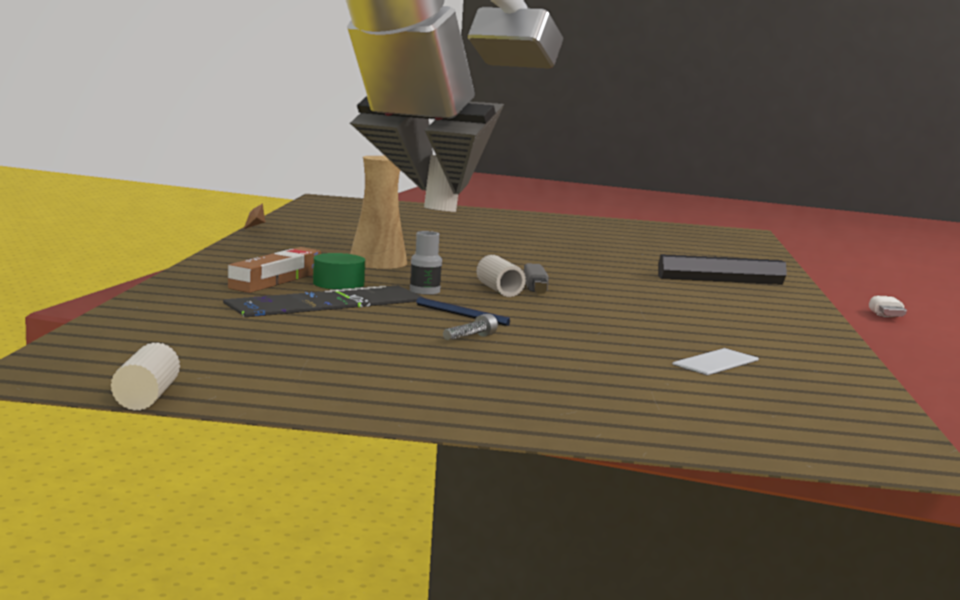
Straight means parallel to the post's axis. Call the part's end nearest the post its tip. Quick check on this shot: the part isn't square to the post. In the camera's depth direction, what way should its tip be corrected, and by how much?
Away from the camera, 6°
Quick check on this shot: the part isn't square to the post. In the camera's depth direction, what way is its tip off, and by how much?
Toward the camera, 6°
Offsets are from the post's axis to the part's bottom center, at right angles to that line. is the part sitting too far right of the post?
yes
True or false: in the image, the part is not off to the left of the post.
True
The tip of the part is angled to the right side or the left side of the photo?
It is angled to the left side.
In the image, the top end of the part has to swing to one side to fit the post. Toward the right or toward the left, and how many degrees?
Toward the left, 4°
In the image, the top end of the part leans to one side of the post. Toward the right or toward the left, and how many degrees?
Toward the right, 4°
